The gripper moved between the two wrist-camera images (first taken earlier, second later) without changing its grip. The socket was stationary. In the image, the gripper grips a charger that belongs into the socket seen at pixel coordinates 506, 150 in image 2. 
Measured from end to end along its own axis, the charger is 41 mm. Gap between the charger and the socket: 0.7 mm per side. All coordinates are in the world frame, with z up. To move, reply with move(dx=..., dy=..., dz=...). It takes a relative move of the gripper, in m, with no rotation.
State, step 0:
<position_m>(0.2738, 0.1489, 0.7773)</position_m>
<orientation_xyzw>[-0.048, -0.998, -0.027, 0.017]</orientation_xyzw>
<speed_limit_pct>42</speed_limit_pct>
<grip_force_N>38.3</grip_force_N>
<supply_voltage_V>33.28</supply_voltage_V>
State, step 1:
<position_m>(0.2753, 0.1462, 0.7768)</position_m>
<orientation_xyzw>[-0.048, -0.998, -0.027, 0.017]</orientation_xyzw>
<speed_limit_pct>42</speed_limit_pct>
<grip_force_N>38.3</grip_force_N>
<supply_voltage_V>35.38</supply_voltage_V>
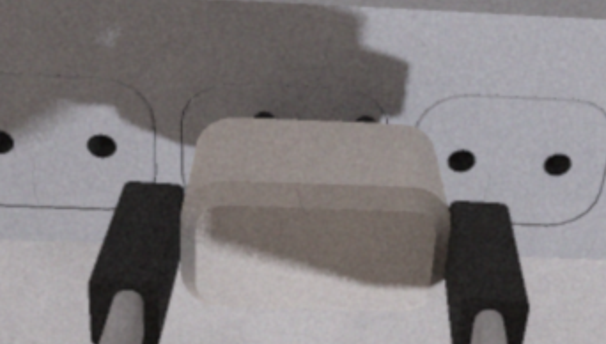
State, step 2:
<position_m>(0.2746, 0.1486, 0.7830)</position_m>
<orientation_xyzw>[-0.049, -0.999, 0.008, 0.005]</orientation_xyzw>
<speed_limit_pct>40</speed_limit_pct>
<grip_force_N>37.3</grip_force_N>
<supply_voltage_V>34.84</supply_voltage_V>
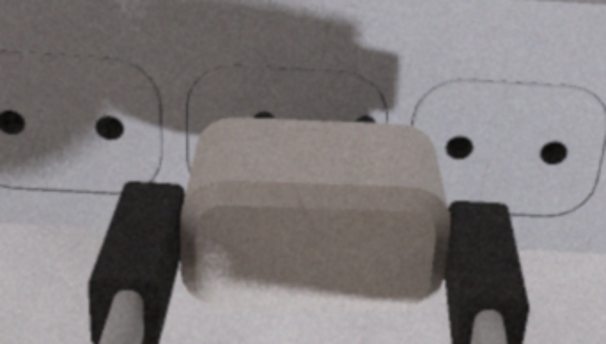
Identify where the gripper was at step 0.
(0.2738, 0.1489, 0.7773)

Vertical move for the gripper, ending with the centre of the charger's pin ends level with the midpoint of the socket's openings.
move(dx=0.0000, dy=0.0000, dz=-0.0063)

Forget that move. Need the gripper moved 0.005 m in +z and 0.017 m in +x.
move(dx=0.0170, dy=0.0000, dz=0.0050)
